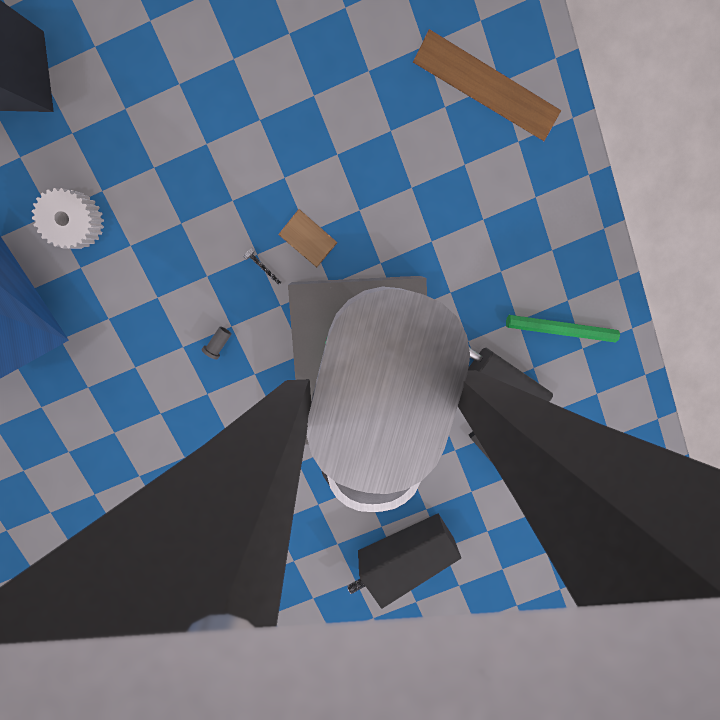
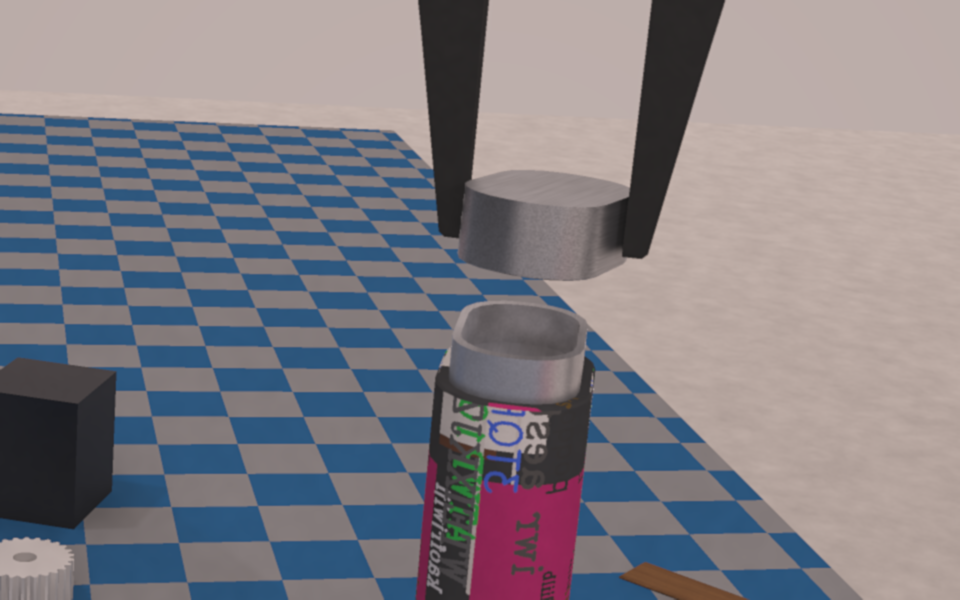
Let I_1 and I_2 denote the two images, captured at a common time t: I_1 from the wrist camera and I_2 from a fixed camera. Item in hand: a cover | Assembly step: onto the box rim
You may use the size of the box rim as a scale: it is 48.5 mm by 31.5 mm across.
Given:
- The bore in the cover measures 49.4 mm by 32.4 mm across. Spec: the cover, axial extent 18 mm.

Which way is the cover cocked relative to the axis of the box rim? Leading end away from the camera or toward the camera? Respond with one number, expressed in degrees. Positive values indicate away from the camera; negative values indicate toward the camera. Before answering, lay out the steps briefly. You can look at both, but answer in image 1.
If it were straight, the cover would be seen about 16° from end-on
It's seen about 14° from end-on
Its back end leans 16 - 14 = 2° toward the camera, so its leading end points away from the camera
So: +2
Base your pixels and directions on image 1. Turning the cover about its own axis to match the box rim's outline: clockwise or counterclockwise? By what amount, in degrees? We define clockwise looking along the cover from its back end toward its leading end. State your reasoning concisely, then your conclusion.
Across its leading end, its midline runs from x=320, y=364 to x=440, y=394
Matched to the box rim, that would run from x=318, y=383 to x=443, y=376
So it's rolled about 17° clockwise
So: 17° counterclockwise
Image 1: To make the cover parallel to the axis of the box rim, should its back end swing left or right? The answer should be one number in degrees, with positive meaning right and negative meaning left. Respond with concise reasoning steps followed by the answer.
Leading end at x=381, y=379
10 mm back along its center line: x=384, y=387
If it were straight, that would be at x=384, y=389
The difference has a component of 0.9 px right
At about 3.71 px/mm, that's 0.9 / 3.71 = 0.2 mm
Its back end leans asin(0.2 / 10) = 1° that way, so its leading end points left
So: -1
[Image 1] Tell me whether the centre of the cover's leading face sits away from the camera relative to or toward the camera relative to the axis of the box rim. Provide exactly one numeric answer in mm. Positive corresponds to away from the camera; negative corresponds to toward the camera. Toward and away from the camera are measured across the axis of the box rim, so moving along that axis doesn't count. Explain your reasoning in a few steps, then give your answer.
Image 1: leading end at x=381, y=379, box rim at x=373, y=444
Image 2: leading end at x=543, y=257, box rim at x=521, y=329
Let g be the gap along the axis, d the offset away from image 1's camera, and s the offset to the right in image 1
s ≈ 6.2 mm
In image 1 it looks -18.1 mm out along the axis: 0.4 g + 0.92 d - 0.05 s = -18.1
In image 2 it looks 18.6 mm out along the axis: 0.96 g - 0.28 d + 0.03 s = 18.6
Solving: g = 12.0 mm, d = -24.6 mm
So: -24.6
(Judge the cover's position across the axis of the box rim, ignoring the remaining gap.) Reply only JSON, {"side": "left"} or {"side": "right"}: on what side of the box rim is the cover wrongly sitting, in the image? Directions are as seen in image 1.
{"side": "right"}
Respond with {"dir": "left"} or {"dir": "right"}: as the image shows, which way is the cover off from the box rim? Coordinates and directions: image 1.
{"dir": "right"}
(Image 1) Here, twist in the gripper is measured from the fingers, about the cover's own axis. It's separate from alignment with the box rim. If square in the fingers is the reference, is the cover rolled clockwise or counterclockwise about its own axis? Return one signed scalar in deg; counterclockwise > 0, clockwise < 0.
-17
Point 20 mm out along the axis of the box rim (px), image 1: x=378, y=473
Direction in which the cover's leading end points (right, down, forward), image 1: [-0.05, -0.18, 0.98]
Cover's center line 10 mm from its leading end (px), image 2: x=548, y=219
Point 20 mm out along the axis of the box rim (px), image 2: x=529, y=249
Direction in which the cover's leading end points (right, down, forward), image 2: [-0.11, 0.97, 0.23]
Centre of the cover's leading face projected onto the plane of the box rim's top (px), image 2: x=538, y=302
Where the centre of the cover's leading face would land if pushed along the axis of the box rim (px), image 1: x=378, y=369
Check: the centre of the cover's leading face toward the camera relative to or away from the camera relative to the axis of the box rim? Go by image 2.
Away
